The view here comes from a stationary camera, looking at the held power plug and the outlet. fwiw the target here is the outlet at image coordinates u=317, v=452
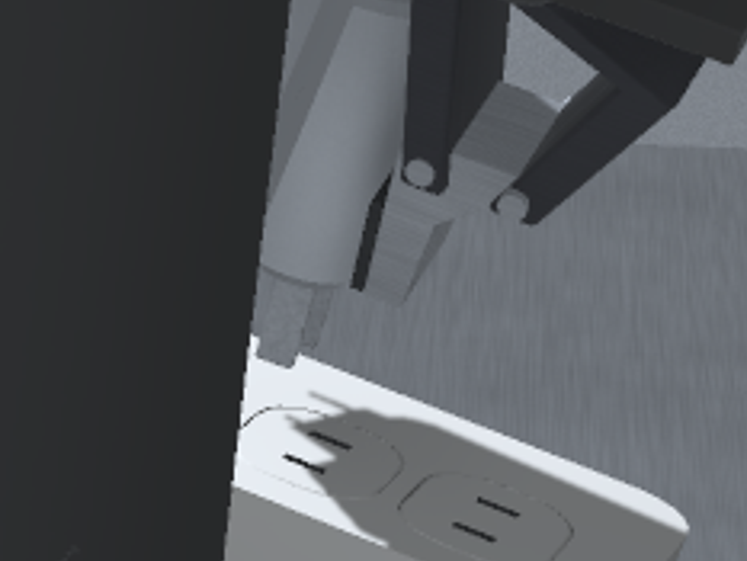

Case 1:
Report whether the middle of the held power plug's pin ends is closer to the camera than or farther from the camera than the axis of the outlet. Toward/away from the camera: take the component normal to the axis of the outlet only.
farther
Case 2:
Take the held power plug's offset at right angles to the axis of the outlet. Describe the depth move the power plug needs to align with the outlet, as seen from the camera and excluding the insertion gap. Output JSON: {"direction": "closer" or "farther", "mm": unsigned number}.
{"direction": "closer", "mm": 18.4}
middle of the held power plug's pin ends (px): [285, 352]
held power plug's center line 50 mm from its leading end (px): [373, 52]
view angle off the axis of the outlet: 68°
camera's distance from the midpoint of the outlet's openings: 68.1 cm
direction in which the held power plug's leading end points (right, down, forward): [-0.20, 0.82, 0.54]
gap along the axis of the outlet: 7.2 mm
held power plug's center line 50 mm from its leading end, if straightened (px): [380, 56]
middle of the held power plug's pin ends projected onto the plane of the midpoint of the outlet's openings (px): [272, 392]
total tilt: 2°
